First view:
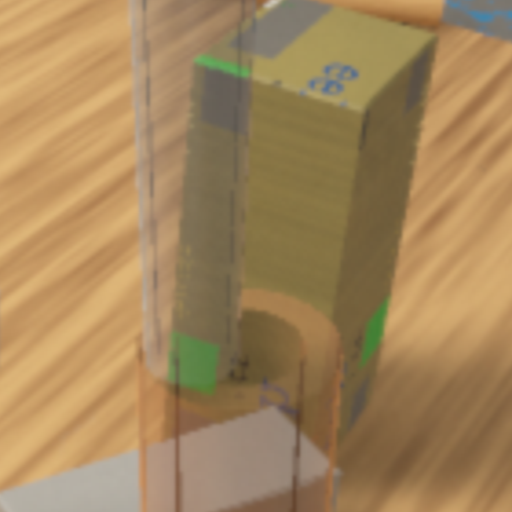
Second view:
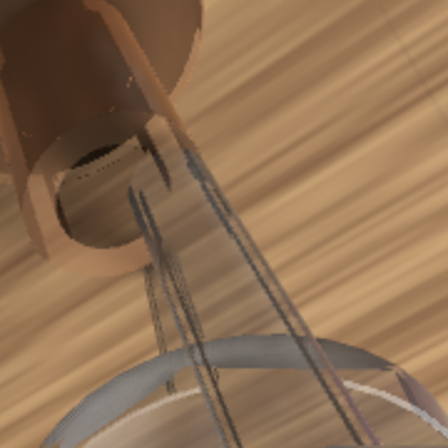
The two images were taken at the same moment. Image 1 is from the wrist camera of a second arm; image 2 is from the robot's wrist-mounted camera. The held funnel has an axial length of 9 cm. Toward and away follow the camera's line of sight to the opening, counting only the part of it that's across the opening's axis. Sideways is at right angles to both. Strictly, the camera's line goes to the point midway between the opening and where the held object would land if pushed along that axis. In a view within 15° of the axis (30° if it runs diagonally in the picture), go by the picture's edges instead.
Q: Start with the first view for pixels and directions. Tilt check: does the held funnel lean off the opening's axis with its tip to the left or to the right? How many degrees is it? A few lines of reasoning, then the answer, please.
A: Tip at (192, 358)
20 mm back along its center line: (192, 103)
If it were straight, that would be at (192, 103)
The difference has a component of 0.0 px to the left
At about 15.84 px/mm, that's 0.0 / 15.84 = 0.0 mm
Its back end leans asin(0.0 / 20) = 0° that way
Answer: 0 degrees
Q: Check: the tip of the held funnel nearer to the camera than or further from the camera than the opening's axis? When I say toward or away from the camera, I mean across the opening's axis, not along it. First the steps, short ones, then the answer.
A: The first view: tip at (192, 358), opening at (240, 345)
The second view: tip at (168, 186), opening at (112, 197)
Let g be the gap along the axis, d the offset away from the first view's camera, and s the offset to the right in the first view
s ≈ -3.4 mm
In the first view it looks -1.0 mm out along the axis: 0.81 g + 0.59 d + 0.01 s = -1.0
In the second view it looks 4.4 mm across the axis (right is positive): -0.76 d - 0.65 s = 4.4
Solving: g = 0.9 mm, d = -2.9 mm
Answer: Nearer
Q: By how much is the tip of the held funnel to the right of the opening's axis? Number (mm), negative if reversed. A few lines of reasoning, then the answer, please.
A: Tip at (192, 358), opening at (240, 345)
Gap along the axis ≈ 0.9 mm
Pushed straight in, it lands at (192, 368)
Its miss has a component of 47.5 px to the left
Scale that way ≈ 13.79 px/mm
Offset = 47.5 / 13.79 = 3.4 mm
Answer: -3.4
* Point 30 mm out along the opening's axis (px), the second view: (191, 389)
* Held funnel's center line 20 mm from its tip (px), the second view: (227, 304)
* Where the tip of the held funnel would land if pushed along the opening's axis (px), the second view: (166, 181)
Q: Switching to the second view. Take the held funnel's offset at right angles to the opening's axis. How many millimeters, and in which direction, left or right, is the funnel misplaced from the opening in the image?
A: 4.4 mm, right
